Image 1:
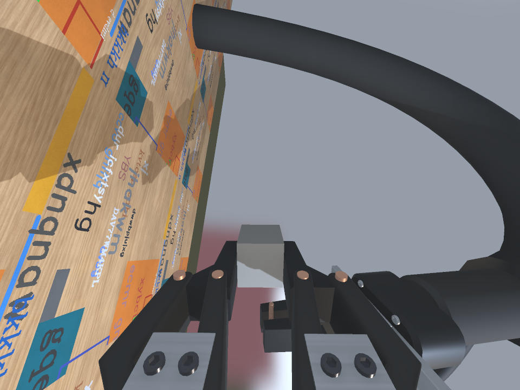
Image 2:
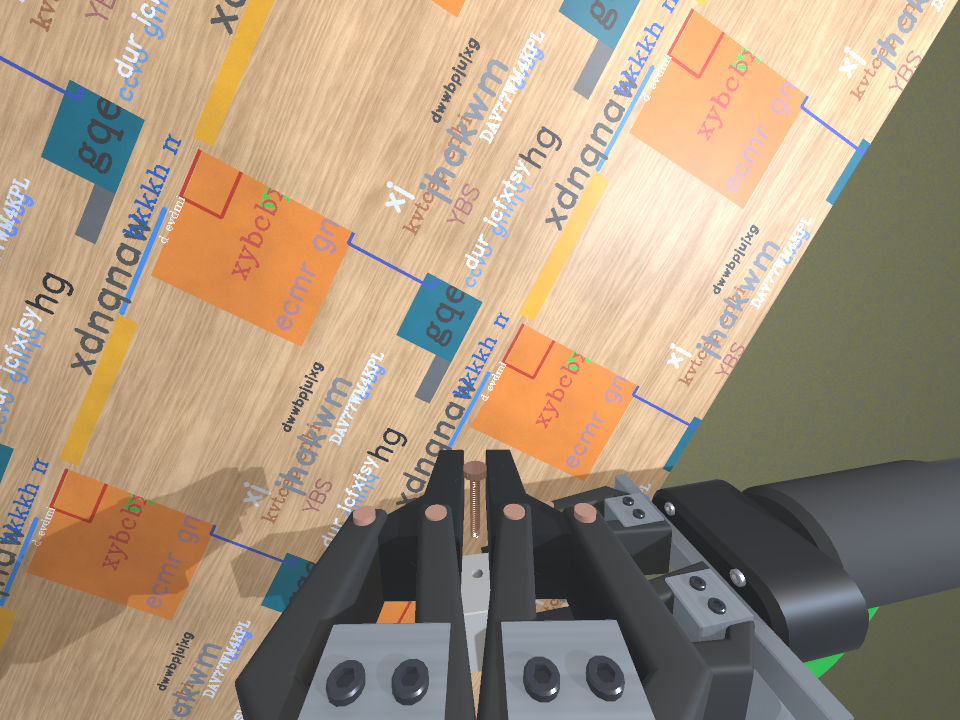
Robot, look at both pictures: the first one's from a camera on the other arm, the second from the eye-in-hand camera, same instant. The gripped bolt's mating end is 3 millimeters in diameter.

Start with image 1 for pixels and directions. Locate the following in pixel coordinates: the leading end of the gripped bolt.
(271, 303)
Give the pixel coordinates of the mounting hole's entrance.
(255, 269)
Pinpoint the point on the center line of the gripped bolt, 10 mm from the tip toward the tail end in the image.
(271, 316)
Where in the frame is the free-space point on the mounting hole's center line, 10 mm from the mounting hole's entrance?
(255, 284)
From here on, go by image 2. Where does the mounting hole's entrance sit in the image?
(477, 573)
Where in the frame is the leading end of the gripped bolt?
(475, 534)
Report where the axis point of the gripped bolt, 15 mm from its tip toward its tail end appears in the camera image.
(475, 491)
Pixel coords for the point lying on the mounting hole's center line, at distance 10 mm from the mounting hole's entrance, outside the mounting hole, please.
(477, 549)
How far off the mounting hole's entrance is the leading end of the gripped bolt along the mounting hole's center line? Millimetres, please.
24.7 mm
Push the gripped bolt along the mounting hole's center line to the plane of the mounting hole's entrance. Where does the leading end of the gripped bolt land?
(475, 599)
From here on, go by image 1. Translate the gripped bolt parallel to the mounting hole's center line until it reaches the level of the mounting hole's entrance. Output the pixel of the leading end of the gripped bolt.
(272, 268)
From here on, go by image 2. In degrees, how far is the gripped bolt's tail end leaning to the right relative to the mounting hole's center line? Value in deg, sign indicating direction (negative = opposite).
0.0
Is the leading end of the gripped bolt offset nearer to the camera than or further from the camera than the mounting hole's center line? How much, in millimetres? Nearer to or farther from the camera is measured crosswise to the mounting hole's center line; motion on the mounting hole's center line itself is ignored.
Nearer, 10.1 mm
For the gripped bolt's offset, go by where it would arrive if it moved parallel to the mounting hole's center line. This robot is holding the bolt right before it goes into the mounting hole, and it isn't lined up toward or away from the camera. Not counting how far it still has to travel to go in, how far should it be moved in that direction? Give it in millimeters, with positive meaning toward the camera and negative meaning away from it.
-10.1 mm
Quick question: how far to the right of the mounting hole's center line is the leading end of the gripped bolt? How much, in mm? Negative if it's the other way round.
-0.5
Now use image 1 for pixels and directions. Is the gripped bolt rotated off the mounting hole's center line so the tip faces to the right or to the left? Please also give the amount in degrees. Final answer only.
0.0°
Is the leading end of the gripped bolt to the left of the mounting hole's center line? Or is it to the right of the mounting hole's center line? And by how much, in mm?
Right, 9.9 mm
